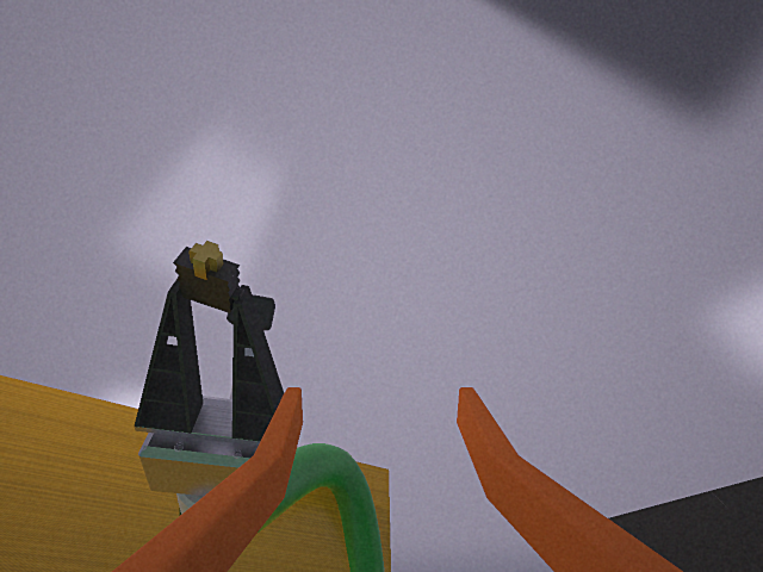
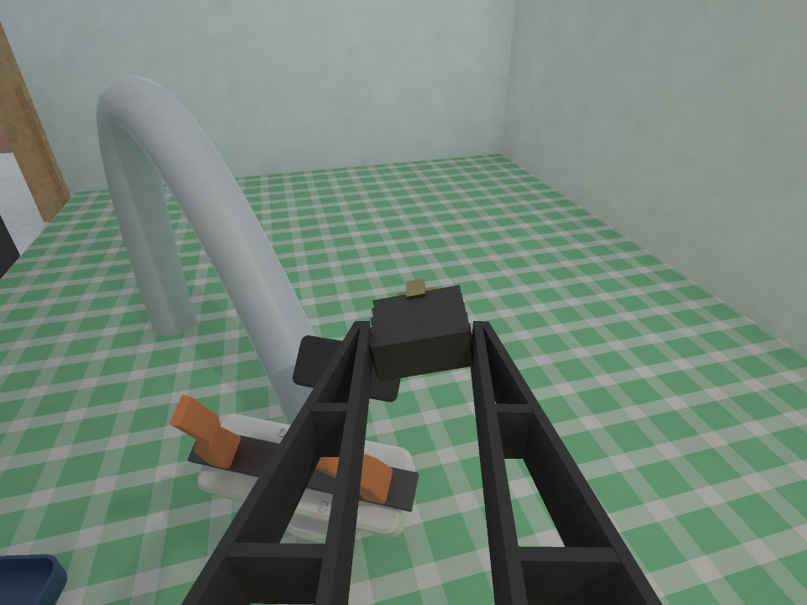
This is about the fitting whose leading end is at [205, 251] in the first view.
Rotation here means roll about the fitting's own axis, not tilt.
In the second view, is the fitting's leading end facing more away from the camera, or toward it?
Away
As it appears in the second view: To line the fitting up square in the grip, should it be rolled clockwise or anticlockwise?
Clockwise
